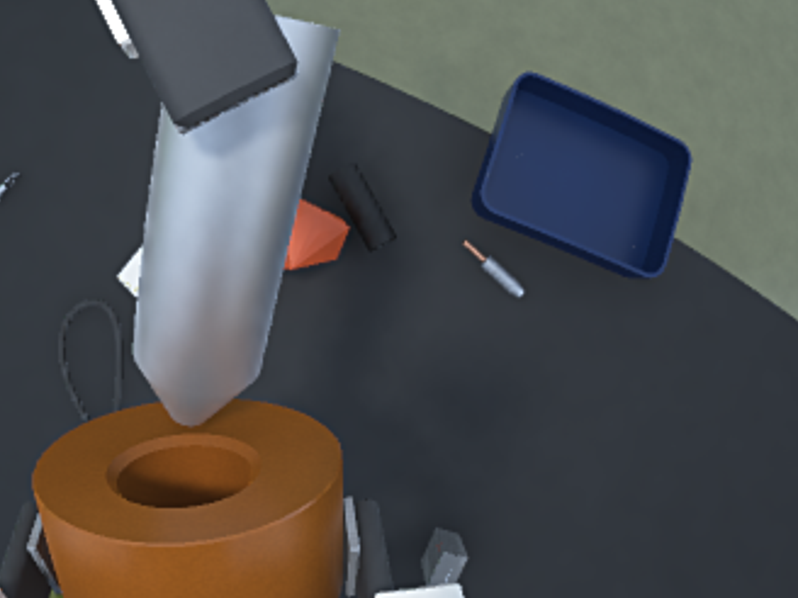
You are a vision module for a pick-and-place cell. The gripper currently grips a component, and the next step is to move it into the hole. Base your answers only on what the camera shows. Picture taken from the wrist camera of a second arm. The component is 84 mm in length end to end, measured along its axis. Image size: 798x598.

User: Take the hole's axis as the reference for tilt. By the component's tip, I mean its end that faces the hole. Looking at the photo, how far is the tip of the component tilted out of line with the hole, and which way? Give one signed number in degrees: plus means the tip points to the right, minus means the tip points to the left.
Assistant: -11°
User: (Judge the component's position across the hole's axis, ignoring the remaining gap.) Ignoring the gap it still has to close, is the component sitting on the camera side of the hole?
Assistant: No
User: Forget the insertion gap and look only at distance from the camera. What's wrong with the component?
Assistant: Too far from the camera.
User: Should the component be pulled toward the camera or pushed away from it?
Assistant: pulled
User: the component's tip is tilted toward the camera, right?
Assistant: no
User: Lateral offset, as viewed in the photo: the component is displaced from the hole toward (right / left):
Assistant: Right
